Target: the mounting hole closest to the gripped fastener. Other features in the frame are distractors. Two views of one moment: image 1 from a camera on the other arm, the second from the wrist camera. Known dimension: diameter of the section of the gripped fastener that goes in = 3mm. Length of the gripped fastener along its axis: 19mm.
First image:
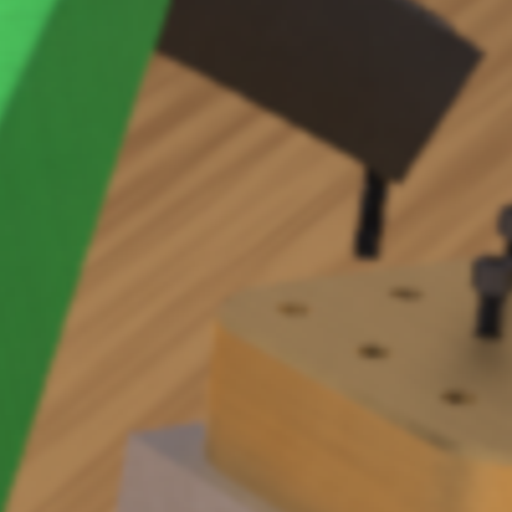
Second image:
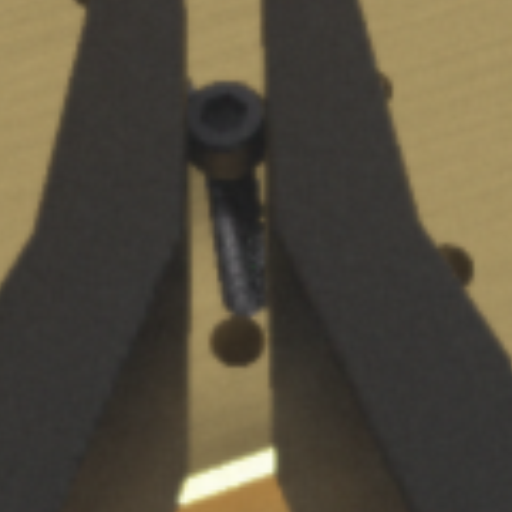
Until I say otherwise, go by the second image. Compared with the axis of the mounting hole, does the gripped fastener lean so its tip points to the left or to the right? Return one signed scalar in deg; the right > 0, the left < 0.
+2
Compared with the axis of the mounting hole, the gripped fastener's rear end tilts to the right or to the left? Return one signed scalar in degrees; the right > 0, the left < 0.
-2
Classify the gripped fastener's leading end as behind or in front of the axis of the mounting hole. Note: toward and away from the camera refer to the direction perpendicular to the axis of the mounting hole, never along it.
in front
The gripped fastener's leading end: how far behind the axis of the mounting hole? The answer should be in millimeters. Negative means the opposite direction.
-2
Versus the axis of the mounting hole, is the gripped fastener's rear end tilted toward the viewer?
no
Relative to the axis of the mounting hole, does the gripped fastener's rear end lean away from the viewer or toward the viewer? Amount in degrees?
3° away
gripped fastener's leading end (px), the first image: x=365, y=257
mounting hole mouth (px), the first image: x=373, y=352
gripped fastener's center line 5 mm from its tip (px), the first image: x=372, y=207
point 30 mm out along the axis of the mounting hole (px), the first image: x=403, y=52
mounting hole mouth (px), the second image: x=237, y=341
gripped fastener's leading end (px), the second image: x=245, y=296
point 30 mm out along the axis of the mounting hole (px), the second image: x=226, y=89
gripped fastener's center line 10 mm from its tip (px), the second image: x=234, y=205
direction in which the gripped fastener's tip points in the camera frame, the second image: [0.02, 0.62, 0.78]
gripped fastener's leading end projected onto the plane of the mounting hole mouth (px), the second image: x=248, y=370
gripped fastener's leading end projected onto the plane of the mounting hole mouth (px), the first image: x=356, y=354
